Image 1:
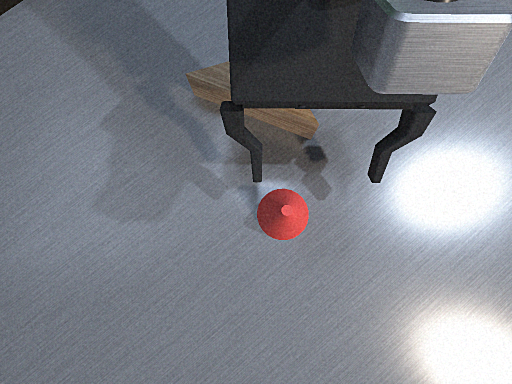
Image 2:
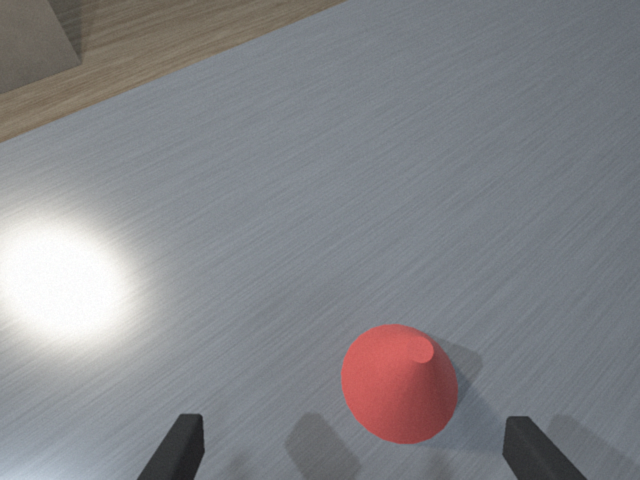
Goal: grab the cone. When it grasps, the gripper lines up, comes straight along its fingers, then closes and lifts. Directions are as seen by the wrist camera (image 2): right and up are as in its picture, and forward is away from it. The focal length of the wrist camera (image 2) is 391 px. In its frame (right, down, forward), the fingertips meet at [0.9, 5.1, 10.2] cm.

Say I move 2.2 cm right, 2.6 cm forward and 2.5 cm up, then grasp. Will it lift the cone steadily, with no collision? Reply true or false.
false

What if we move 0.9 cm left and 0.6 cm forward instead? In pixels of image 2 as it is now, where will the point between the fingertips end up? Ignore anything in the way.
[319, 424]

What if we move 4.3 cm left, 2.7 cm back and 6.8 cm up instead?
[142, 149]

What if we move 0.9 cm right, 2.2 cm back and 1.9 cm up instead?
[407, 396]

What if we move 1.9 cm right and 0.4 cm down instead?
[428, 449]

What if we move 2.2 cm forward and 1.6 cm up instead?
[348, 351]
